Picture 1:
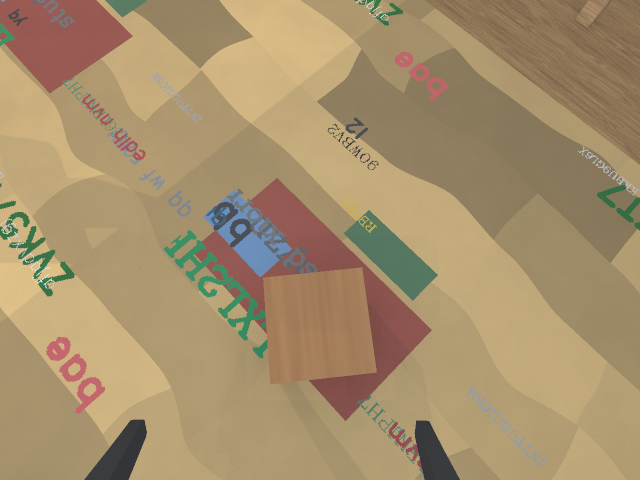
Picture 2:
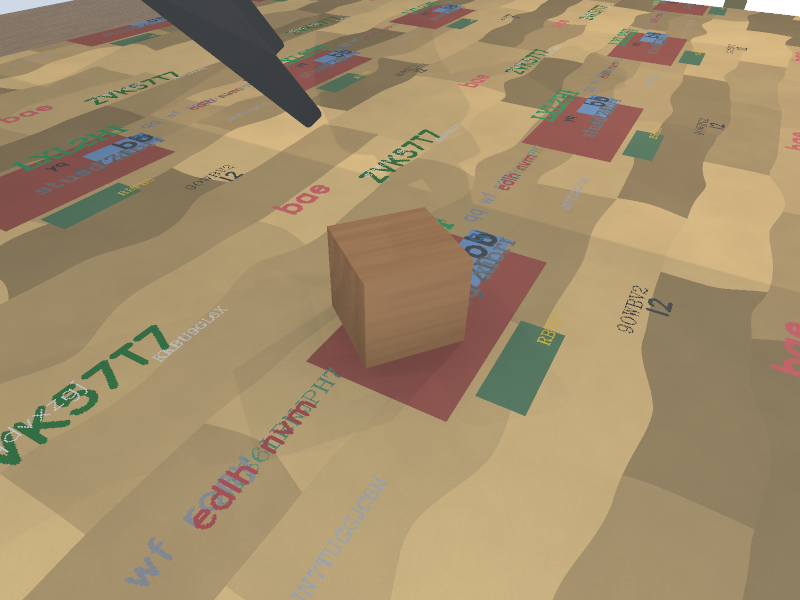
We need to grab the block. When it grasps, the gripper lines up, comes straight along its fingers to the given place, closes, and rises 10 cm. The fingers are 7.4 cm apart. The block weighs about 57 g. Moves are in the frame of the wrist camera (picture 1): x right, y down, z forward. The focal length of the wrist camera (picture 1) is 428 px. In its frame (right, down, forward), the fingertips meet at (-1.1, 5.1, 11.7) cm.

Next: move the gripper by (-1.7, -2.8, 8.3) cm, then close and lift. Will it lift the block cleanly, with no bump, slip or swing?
No.

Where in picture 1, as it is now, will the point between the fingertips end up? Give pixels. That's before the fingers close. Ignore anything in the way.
(261, 290)

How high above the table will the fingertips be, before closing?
3.8 cm
